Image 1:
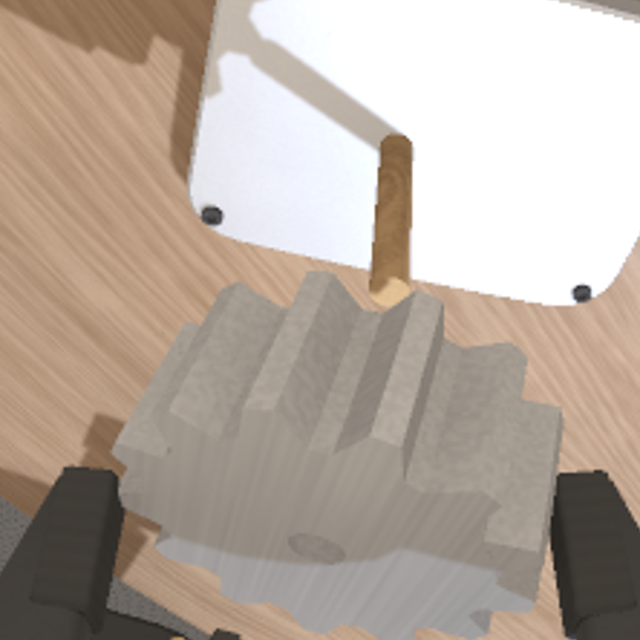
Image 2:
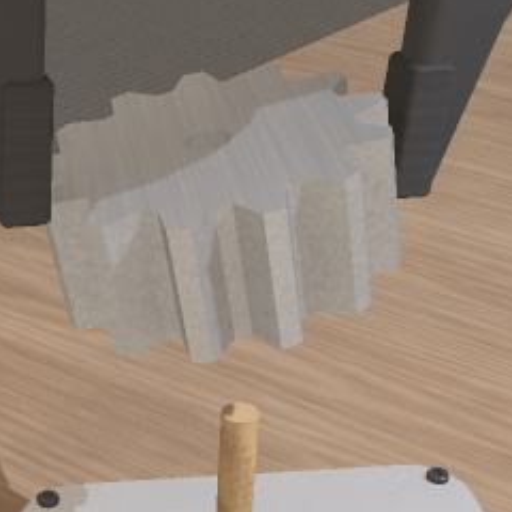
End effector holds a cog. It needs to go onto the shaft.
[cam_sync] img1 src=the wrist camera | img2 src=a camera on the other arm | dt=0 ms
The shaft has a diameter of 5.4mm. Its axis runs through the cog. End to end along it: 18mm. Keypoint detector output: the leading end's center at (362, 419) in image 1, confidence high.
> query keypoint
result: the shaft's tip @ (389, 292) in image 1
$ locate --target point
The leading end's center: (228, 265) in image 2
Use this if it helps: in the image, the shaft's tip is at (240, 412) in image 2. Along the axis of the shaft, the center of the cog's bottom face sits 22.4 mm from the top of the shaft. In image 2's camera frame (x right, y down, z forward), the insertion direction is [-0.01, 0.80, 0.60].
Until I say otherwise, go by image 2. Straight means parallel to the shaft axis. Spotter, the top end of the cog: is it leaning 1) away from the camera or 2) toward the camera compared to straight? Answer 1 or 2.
2

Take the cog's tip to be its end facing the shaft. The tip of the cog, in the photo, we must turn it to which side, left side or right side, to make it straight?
left

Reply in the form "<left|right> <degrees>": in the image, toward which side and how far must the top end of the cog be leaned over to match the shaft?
right 11
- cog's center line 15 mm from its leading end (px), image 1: (324, 528)
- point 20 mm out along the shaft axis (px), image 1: (382, 411)
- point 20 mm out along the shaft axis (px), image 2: (247, 284)
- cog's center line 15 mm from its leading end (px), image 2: (211, 160)
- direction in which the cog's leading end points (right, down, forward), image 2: [0.18, 0.75, 0.63]
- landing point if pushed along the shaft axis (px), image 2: (221, 409)
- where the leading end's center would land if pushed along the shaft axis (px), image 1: (372, 283)
